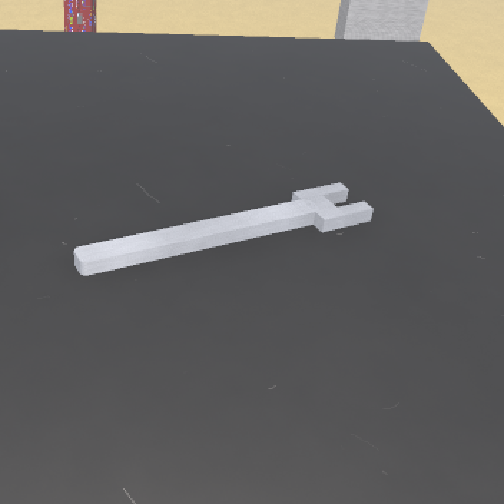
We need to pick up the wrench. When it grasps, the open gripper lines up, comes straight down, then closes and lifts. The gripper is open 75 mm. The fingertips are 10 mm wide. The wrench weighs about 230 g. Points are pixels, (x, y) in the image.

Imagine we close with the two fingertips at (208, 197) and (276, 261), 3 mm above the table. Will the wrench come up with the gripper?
Yes
